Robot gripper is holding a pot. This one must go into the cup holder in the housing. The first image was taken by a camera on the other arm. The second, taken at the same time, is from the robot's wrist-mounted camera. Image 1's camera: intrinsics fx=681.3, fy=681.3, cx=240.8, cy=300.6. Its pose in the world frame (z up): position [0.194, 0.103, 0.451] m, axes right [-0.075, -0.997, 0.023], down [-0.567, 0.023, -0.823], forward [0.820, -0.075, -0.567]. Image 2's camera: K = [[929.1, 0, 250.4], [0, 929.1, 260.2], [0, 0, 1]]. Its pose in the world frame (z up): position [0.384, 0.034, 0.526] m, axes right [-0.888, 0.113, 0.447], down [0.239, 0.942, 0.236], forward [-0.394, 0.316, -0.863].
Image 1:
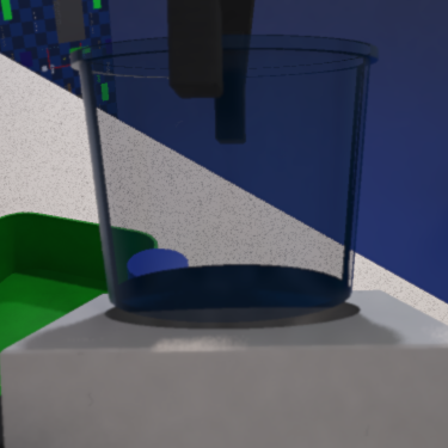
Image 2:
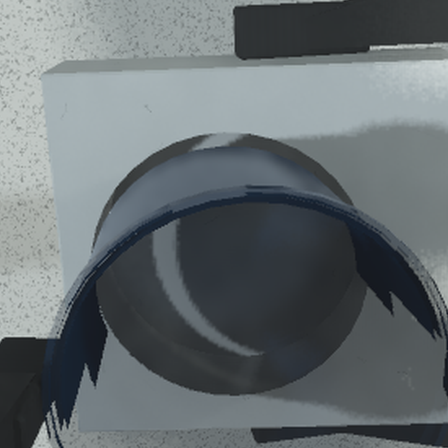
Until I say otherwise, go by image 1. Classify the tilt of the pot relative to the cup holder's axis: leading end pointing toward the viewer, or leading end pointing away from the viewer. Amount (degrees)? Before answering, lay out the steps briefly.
If it were straight, the pot would be seen about 84° from end-on
It's seen about 77° from end-on
Its back end leans 84 - 77 = 7° toward the viewer, so its leading end points away from the viewer
Final answer: Away, 7°

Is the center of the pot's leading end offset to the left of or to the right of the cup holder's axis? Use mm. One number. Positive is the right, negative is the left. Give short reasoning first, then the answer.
Leading end at (230, 290), cup holder at (232, 308)
Gap along the axis ≈ 4.0 mm
Pushed straight in, it lands at (230, 308)
Its miss has a component of 1.8 px to the left
Scale that way ≈ 4.55 px/mm
Offset = 1.8 / 4.55 = 0.4 mm
Final answer: -0.4

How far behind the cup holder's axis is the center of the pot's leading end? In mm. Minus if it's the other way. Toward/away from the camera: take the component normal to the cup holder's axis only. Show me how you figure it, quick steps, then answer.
Image 1: leading end at (230, 290), cup holder at (232, 308)
Image 2: leading end at (227, 279), cup holder at (230, 270)
Let g be the gap along the axis, d the offset away from image 1's camera, and s the offset to the right in image 1
s ≈ -0.4 mm
In image 1 it looks 4.1 mm out along the axis: 0.99 g + 0.13 d = 4.1
In image 2 it looks -0.3 mm across the axis (right is positive): -0.99 d - 0.16 s = -0.3
Solving: g = 4.1 mm, d = 0.4 mm
Final answer: 0.4

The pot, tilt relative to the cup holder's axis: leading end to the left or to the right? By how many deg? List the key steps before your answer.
Leading end at (230, 290)
30 mm back along its center line: (227, 150)
If it were straight, that would be at (228, 150)
The difference has a component of 1.1 px to the left
At about 4.73 px/mm, that's 1.1 / 4.73 = 0.2 mm
Its back end leans asin(0.2 / 30) = 0° that way
Final answer: 0°

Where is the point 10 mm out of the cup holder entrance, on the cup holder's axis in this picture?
(232, 263)

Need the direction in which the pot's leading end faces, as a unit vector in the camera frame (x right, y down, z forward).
[0.02, 0.97, 0.24]

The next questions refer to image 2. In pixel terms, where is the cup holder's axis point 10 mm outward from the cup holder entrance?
(228, 287)

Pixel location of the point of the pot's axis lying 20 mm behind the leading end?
(236, 317)

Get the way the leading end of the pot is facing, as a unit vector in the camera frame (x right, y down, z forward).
[-0.10, -0.32, 0.94]

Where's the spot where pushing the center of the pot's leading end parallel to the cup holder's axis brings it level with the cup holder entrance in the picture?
(228, 272)
